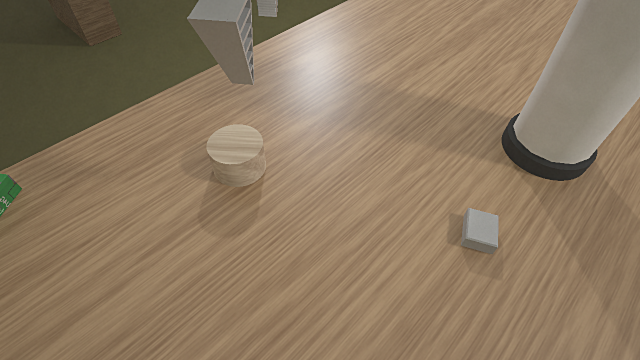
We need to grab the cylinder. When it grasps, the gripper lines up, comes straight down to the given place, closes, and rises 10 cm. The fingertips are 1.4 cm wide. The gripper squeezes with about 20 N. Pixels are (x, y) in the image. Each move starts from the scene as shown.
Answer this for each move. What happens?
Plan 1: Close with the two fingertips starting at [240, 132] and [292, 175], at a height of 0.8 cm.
It slips out as the fingers close.
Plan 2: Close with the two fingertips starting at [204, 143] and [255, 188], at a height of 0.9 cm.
It's held firmly, and lifts cleanly.
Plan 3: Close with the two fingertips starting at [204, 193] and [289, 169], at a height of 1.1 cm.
It slips out as the fingers close.
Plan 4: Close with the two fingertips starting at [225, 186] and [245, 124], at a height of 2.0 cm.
It's held firmly, and lifts cleanly.
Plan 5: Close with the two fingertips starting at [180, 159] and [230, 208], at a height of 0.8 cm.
The fingers miss it, and close on air.
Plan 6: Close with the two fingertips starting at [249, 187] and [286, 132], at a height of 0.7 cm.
It slips out as the fingers close.
